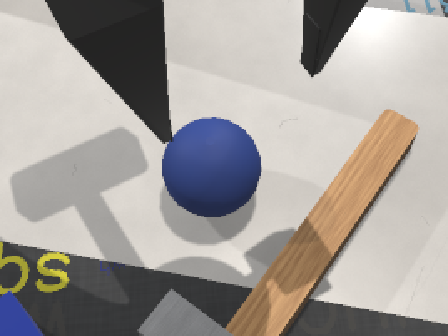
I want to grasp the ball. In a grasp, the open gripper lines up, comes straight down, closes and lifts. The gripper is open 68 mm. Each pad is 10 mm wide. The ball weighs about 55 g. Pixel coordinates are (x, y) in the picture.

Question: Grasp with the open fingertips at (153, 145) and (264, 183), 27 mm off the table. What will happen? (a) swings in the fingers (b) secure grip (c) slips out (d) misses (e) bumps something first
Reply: b
